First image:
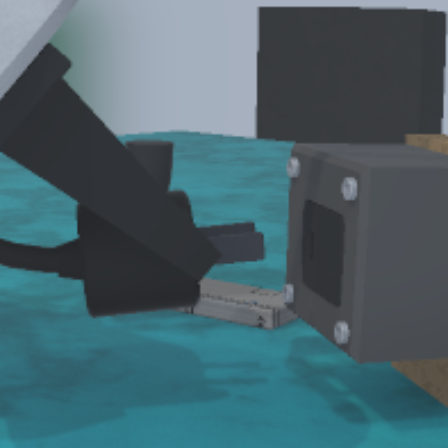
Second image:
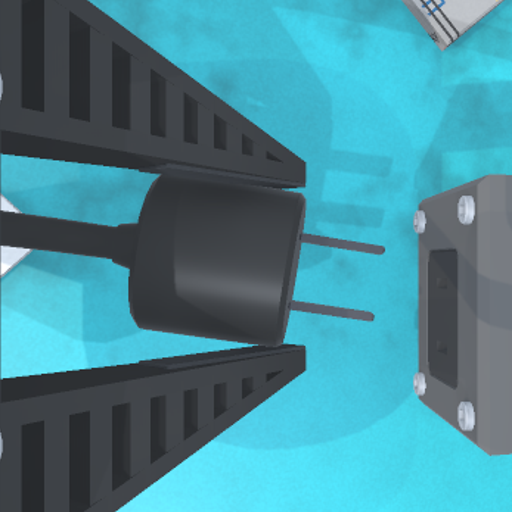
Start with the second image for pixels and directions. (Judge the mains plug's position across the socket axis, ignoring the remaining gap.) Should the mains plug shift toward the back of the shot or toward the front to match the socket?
Toward the back
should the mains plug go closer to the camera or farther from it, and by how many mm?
farther from the camera, 2.1 mm
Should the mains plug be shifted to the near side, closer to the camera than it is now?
No
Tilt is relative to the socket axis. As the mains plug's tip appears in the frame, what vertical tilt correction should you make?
Tip tilted up
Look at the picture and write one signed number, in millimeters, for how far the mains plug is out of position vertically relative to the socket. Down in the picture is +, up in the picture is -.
-6.3 mm
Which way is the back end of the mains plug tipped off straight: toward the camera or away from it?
The back end is tipped away from the camera.
